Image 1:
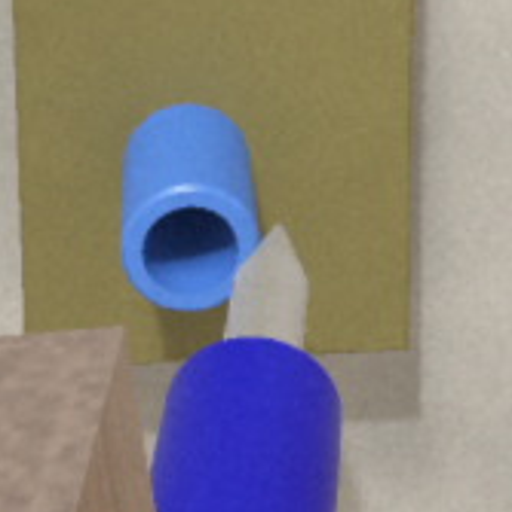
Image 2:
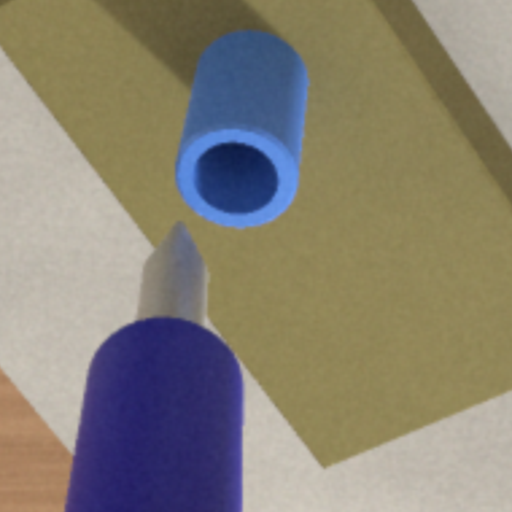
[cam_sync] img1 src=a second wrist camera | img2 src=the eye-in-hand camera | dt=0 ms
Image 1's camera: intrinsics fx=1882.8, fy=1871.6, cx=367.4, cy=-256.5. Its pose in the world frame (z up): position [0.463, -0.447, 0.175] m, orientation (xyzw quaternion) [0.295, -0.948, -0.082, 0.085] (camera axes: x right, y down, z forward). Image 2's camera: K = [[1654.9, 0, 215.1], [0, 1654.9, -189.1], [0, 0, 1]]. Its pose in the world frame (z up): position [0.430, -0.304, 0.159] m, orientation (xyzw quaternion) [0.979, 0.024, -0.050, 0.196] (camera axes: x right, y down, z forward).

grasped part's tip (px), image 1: (278, 229)
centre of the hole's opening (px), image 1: (190, 250)
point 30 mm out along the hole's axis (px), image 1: (199, 470)
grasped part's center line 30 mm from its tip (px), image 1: (245, 469)
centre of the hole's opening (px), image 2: (235, 178)
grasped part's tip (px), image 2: (179, 224)
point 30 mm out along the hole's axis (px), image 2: (195, 422)
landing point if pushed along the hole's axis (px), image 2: (180, 223)
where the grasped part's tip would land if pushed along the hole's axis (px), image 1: (278, 228)

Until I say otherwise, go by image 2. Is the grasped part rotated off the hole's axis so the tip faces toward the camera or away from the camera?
away

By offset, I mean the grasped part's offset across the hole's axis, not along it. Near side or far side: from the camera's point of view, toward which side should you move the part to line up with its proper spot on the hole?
Near side

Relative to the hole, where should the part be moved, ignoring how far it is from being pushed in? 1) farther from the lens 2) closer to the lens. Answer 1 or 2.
2

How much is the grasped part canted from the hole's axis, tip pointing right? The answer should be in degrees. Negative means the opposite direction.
-3.5

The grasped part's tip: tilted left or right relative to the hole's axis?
left
